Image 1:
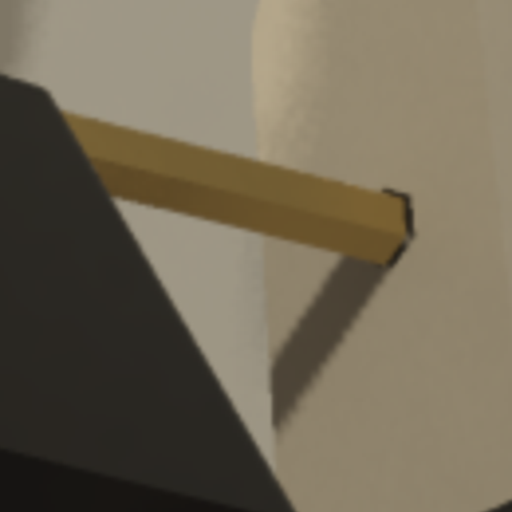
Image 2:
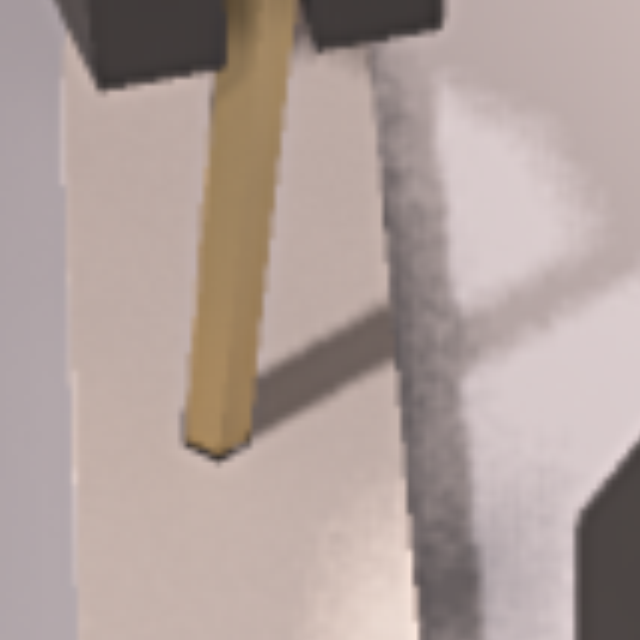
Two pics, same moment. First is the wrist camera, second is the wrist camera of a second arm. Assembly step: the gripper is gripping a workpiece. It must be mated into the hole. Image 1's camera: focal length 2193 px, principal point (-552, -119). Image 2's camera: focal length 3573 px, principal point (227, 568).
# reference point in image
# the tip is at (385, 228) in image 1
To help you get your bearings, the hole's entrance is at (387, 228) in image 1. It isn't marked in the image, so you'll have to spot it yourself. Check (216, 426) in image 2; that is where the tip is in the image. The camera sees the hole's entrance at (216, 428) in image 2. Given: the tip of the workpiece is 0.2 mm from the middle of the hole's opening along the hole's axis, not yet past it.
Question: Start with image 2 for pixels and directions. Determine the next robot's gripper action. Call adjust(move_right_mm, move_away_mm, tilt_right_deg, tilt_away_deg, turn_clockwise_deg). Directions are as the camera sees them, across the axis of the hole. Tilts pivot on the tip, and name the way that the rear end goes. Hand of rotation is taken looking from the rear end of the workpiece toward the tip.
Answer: adjust(0.0, -0.1, 0, 0, 0)
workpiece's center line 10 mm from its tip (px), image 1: (238, 191)
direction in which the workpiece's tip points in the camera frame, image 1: [0.95, 0.25, 0.19]
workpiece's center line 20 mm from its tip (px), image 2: (233, 253)
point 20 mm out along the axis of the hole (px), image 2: (233, 255)
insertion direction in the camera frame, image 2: [-0.05, 0.50, 0.87]
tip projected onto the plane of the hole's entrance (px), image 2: (216, 427)
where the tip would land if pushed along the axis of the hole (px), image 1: (388, 229)
